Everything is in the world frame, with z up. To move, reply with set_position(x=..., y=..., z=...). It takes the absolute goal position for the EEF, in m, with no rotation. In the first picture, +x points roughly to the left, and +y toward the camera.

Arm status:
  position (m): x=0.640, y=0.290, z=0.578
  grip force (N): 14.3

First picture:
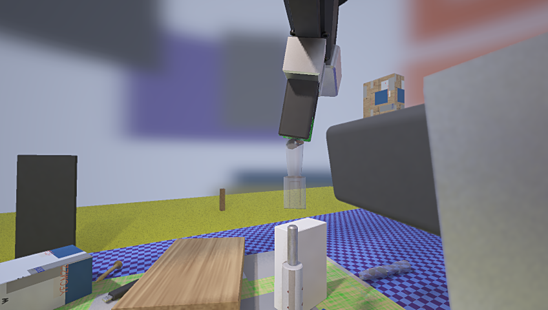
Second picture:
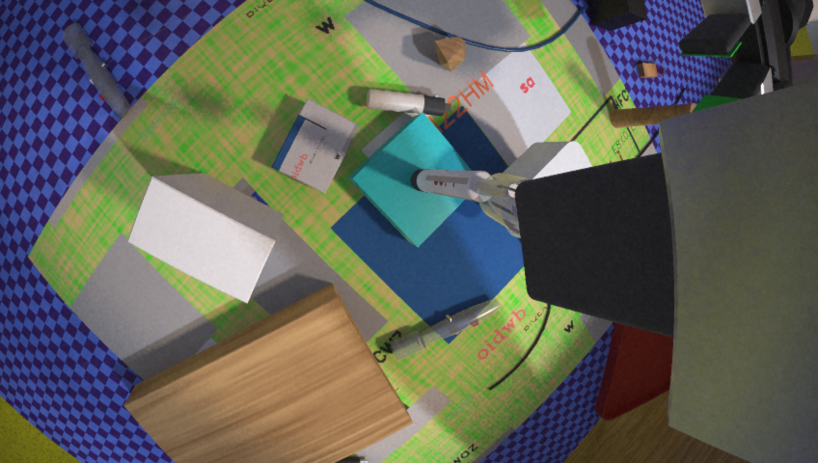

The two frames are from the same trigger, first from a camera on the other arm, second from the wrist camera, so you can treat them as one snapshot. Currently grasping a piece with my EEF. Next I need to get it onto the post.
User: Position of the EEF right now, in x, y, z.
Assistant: x=0.640, y=0.290, z=0.578
